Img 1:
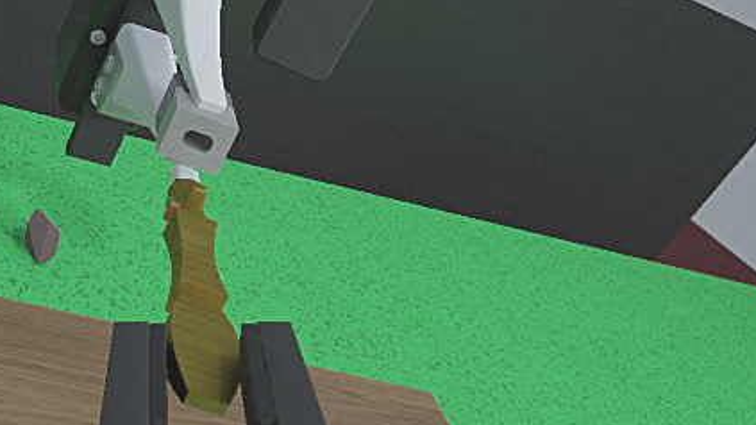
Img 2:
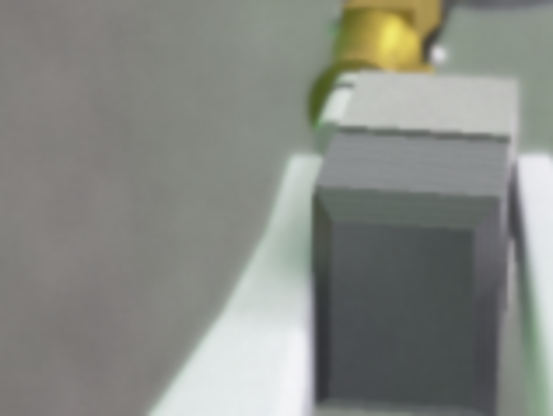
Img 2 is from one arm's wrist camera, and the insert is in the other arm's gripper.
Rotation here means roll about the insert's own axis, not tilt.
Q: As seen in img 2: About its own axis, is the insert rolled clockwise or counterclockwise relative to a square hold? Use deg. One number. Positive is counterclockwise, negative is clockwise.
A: 22

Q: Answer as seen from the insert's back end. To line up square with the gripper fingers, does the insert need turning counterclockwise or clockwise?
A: Counterclockwise
